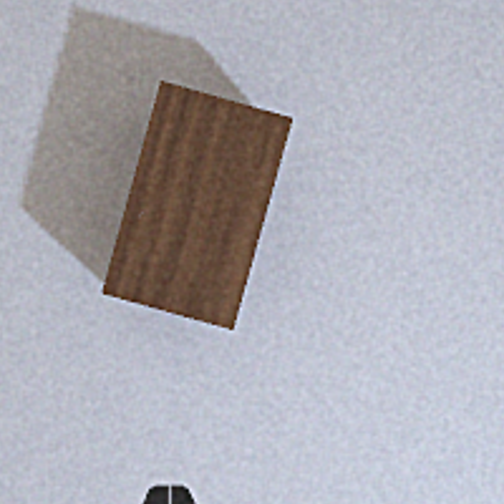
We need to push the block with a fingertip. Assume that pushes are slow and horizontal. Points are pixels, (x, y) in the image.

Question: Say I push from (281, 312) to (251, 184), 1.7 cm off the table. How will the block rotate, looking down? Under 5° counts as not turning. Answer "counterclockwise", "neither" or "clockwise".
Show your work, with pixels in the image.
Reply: In the image, it goes mostly up.
The center of mass is at (195, 209).
The push's line passes right of the center of mass.
Pushing up, right of the center of mass, turns it counterclockwise.
Answer: counterclockwise
